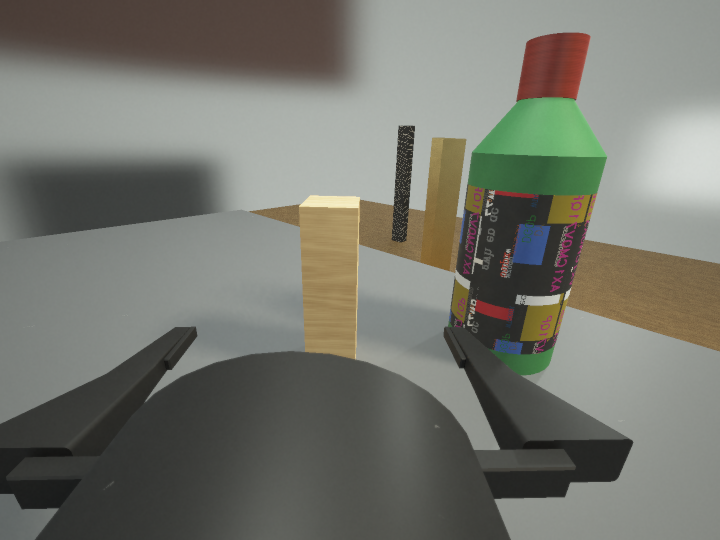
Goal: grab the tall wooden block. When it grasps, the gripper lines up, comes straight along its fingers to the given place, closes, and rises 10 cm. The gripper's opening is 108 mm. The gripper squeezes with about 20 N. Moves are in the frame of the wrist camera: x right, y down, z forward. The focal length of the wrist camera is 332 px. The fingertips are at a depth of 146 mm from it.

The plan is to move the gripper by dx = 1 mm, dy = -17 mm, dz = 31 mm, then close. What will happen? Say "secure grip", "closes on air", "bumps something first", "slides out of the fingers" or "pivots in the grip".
secure grip

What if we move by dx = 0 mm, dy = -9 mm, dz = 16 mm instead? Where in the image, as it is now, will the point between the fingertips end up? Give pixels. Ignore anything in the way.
[326, 307]

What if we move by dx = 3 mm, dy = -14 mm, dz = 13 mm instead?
[331, 297]
